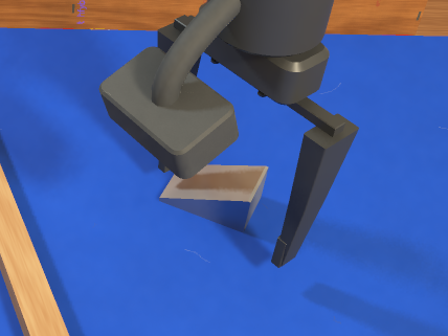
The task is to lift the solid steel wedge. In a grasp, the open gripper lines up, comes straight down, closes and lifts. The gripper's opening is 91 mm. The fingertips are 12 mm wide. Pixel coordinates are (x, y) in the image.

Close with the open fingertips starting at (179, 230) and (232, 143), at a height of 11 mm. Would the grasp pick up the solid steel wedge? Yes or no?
Yes
